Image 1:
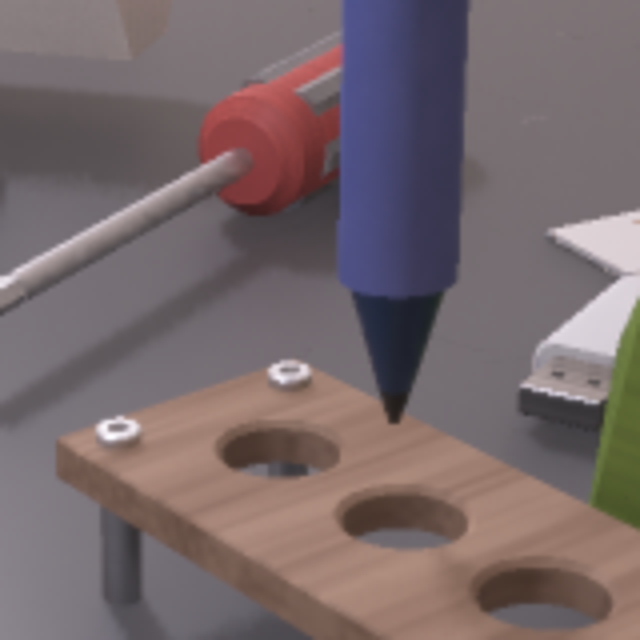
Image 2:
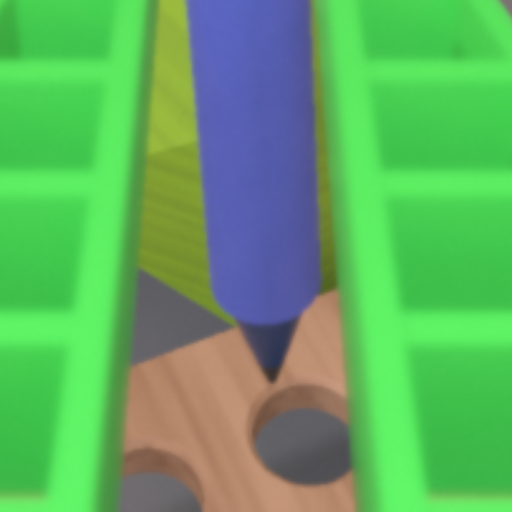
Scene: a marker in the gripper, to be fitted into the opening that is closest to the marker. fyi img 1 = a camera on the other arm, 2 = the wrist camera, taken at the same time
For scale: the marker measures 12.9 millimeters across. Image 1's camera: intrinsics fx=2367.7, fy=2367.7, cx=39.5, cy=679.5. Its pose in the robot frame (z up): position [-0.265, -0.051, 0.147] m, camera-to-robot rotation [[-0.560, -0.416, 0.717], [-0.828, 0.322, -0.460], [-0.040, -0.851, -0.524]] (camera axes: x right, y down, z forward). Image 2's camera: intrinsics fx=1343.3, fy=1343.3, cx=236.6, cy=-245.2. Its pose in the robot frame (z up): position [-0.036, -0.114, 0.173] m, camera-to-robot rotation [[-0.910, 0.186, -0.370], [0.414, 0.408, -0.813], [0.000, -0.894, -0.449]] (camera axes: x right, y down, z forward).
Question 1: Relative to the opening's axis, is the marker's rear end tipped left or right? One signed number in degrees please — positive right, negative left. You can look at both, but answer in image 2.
-3
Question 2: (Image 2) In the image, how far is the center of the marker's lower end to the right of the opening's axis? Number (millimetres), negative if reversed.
-5
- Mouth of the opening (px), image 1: (405, 515)
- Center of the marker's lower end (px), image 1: (394, 422)
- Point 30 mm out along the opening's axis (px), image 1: (416, 263)
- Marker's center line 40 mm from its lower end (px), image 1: (403, 63)
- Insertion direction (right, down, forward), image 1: [0.04, 0.85, 0.52]
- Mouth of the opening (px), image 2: (309, 428)
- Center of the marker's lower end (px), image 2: (272, 378)
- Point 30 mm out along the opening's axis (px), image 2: (315, 254)
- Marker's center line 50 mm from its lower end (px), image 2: (251, 53)
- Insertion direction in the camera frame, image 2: [0.00, 0.89, 0.45]
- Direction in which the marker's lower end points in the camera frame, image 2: [0.05, 0.89, 0.45]
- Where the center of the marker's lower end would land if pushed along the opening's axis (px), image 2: (271, 430)
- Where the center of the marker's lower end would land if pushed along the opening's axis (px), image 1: (390, 497)
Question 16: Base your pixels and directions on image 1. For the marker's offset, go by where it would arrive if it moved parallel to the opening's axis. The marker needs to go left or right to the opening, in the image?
Right
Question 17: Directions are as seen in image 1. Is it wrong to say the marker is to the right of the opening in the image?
Yes
